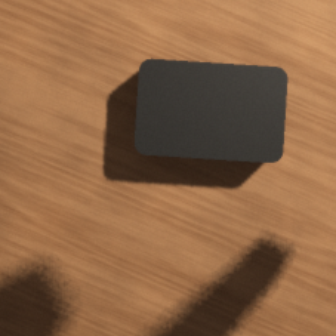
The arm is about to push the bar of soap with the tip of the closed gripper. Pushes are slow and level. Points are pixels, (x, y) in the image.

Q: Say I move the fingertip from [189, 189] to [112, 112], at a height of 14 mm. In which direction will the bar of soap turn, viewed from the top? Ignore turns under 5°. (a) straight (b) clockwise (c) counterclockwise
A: b
